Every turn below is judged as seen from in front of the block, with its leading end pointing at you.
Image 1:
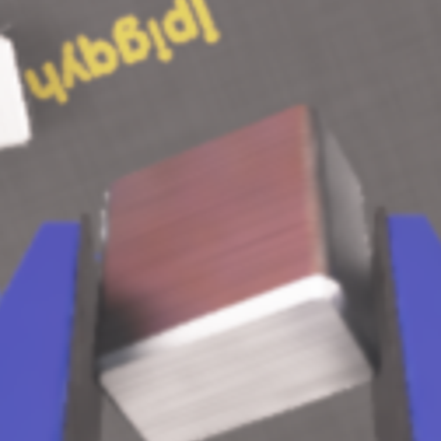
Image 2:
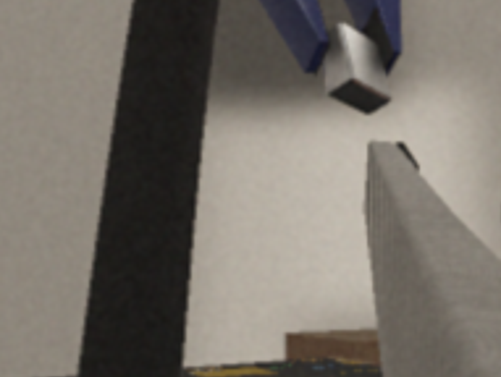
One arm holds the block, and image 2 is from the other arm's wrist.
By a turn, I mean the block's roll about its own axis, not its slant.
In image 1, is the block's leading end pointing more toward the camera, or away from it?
away
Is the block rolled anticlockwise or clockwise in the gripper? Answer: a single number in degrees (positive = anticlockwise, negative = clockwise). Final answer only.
-25.4
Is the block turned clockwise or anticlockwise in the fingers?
clockwise
